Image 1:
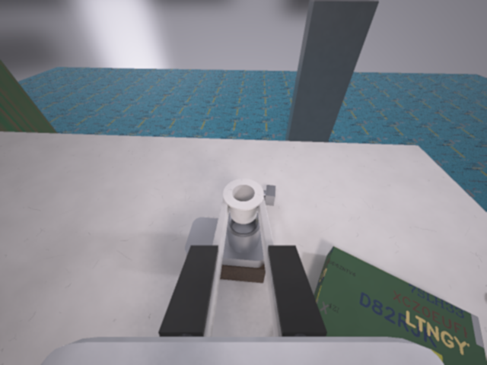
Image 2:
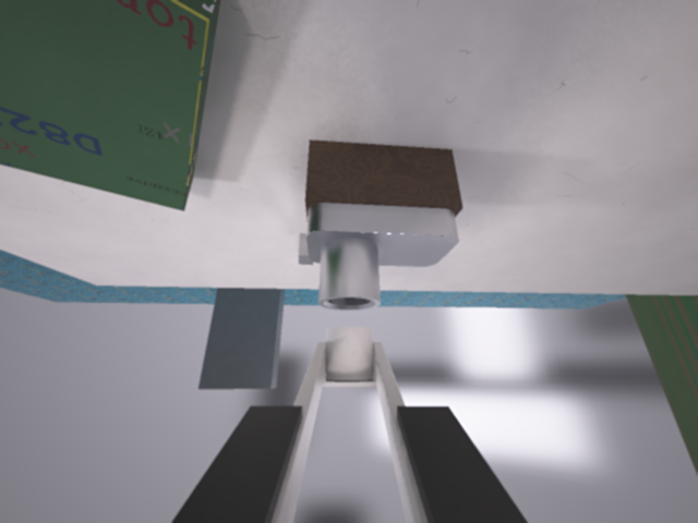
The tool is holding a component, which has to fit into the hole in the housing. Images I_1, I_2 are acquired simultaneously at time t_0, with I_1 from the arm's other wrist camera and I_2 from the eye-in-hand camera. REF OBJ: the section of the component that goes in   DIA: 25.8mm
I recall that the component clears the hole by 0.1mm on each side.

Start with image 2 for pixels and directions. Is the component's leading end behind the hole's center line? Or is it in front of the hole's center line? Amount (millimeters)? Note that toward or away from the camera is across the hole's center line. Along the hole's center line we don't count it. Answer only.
0 mm
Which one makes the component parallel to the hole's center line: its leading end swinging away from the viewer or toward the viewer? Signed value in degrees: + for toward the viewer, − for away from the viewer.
0
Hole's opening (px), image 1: (243, 221)
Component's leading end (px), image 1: (243, 212)
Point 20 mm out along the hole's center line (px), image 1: (243, 209)
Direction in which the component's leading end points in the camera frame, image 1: [0.00, 0.71, 0.71]
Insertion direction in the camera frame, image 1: [0.00, 0.71, 0.70]
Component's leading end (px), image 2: (349, 330)
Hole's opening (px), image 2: (349, 304)
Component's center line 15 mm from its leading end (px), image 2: (349, 358)
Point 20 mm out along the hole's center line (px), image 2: (349, 339)
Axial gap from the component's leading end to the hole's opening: 15 mm
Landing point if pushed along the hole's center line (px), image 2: (349, 304)
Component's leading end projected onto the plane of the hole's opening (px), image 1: (243, 221)
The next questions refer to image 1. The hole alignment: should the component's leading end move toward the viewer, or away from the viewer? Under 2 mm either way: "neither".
neither
